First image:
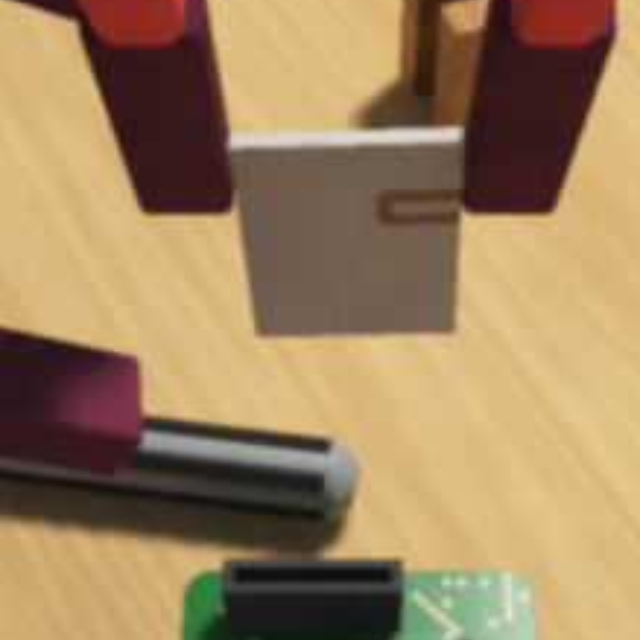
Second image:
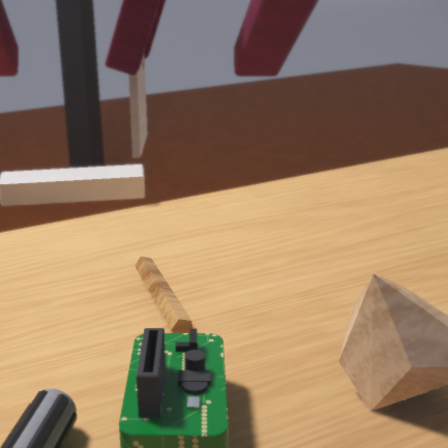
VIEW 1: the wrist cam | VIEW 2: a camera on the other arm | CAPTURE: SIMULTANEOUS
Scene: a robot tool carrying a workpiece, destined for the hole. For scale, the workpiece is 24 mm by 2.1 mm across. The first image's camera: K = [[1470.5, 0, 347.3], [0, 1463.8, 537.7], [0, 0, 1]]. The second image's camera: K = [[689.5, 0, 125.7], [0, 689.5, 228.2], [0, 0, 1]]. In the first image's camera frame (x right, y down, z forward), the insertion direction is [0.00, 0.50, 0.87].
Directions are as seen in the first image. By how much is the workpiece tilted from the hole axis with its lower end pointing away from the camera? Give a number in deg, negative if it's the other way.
1
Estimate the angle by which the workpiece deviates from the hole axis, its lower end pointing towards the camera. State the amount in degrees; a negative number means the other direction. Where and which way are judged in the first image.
-1
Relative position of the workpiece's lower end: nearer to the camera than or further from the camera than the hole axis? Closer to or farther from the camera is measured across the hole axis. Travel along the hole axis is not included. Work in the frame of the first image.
Further
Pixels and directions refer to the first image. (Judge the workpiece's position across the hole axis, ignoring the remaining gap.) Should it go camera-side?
Yes.
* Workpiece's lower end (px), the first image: [355, 329]
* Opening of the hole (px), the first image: [312, 574]
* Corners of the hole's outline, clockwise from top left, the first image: [233, 566], [392, 566], [392, 582], [232, 582]
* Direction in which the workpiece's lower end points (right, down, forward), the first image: [0.04, 0.49, 0.87]
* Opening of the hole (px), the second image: [151, 350]
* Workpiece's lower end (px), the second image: [140, 145]
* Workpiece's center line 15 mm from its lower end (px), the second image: [138, 91]
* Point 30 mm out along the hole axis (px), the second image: [146, 256]
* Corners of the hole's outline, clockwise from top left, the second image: [149, 330], [158, 330], [153, 372], [142, 372]
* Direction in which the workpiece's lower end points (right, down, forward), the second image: [0.05, 0.93, 0.37]
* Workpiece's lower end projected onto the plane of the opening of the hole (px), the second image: [150, 339]
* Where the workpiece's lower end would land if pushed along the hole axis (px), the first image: [353, 570]
